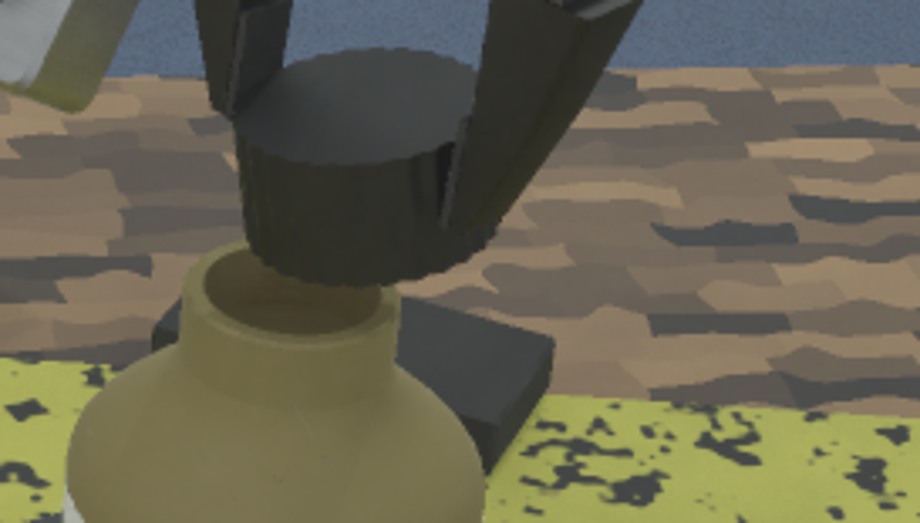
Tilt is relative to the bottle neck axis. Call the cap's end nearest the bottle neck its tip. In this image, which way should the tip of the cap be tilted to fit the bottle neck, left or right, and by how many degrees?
Left, 10 degrees
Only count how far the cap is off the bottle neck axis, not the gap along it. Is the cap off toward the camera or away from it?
toward
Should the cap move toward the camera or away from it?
away
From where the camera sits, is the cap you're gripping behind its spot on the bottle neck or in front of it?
In front
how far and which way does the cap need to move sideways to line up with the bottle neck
15 mm left
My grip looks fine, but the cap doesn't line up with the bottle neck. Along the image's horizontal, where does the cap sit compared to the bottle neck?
To the right of it.
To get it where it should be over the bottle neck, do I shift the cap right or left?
left
